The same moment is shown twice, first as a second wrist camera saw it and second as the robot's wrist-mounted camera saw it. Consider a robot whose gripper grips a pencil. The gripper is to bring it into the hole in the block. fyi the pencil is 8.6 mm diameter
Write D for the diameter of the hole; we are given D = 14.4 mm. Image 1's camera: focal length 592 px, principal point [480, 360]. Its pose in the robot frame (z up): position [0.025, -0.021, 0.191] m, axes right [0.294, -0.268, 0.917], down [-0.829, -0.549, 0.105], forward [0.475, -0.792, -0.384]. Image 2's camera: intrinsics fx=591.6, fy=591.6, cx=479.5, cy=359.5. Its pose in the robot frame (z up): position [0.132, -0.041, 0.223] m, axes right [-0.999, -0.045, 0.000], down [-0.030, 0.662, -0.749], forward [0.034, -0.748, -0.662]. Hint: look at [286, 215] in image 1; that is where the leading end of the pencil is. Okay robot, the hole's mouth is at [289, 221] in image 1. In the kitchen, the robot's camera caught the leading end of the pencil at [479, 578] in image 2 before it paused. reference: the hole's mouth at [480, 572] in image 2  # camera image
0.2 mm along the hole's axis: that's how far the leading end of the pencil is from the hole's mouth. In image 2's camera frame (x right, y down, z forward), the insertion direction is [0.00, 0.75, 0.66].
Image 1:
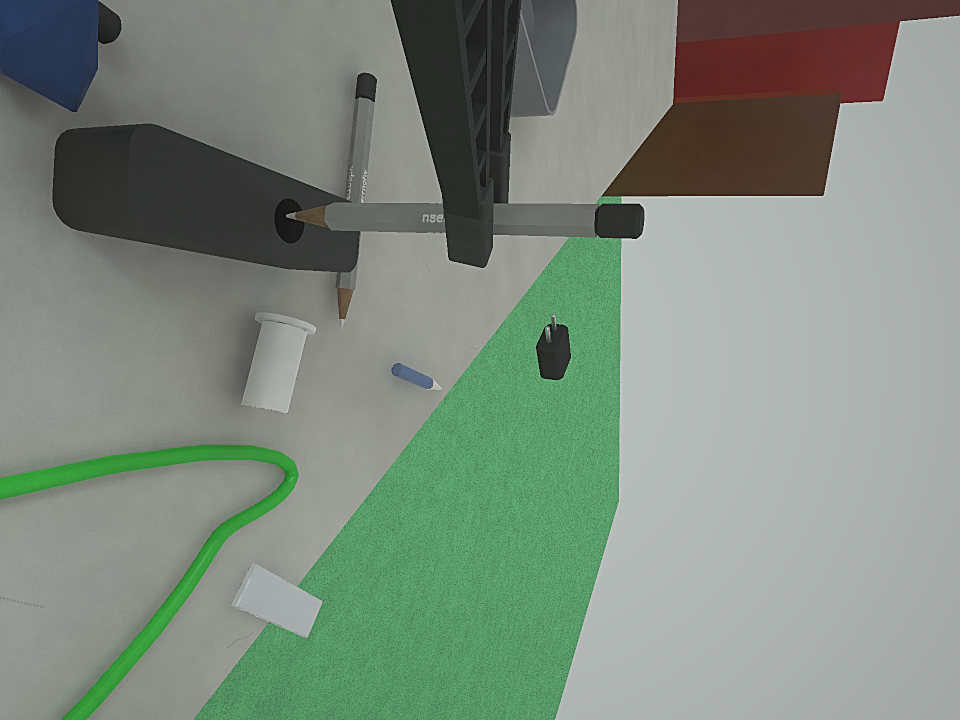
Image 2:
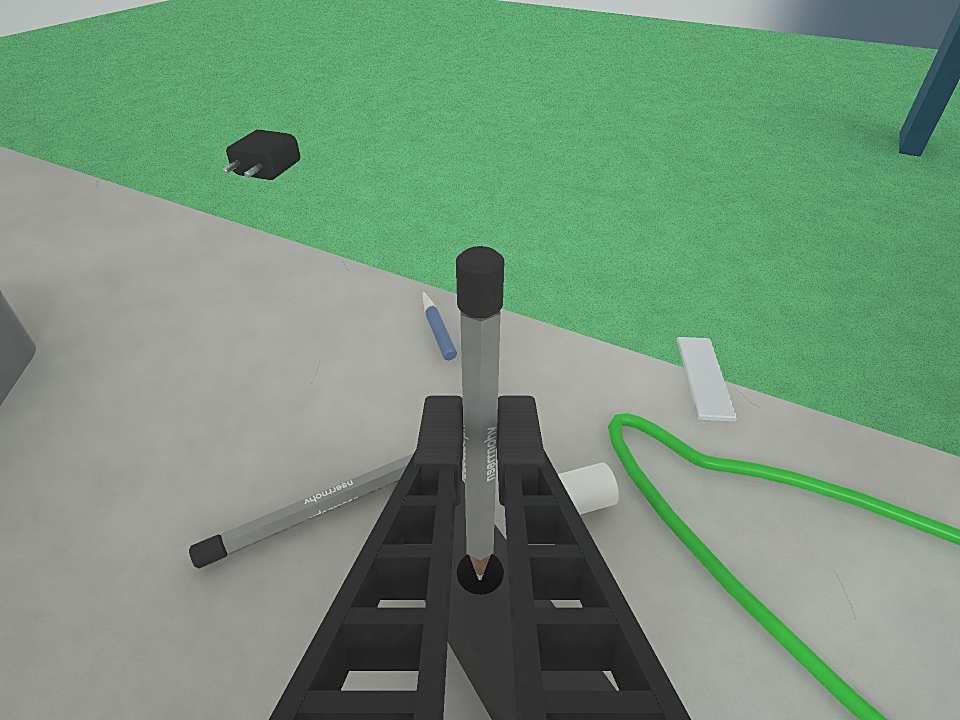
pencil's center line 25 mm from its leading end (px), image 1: [351, 216]
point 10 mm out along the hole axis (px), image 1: [314, 221]
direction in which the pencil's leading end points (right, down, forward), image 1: [-0.92, -0.11, 0.38]
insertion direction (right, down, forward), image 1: [-0.92, -0.11, 0.38]
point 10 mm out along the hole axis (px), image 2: [480, 554]
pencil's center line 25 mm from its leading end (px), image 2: [479, 532]
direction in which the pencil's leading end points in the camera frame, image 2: [0.00, 0.75, 0.66]
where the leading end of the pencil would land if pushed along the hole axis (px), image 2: [479, 579]
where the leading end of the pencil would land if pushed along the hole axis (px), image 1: [286, 215]
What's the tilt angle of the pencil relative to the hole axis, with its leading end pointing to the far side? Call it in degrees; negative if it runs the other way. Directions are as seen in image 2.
0
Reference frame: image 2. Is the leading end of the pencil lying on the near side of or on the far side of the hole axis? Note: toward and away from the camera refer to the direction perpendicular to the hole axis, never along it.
near side
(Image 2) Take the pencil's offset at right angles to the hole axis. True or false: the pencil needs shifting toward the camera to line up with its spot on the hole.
False
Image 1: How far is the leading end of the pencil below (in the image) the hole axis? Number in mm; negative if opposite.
-1.6
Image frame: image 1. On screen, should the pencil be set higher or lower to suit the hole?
lower
